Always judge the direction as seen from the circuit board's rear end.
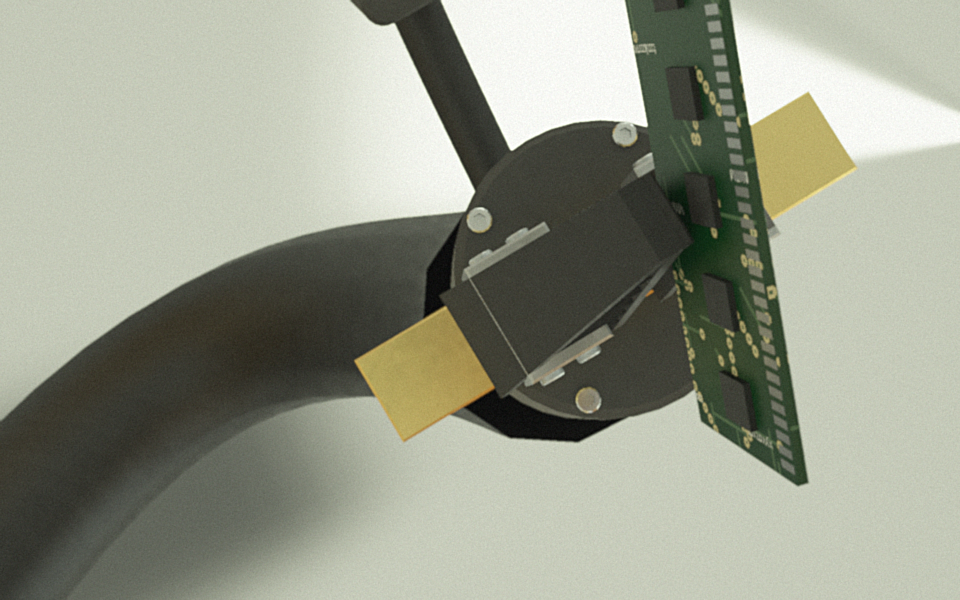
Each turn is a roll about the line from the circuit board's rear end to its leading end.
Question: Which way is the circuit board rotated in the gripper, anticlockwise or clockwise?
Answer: Anticlockwise

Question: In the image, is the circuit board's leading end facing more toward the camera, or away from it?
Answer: Toward
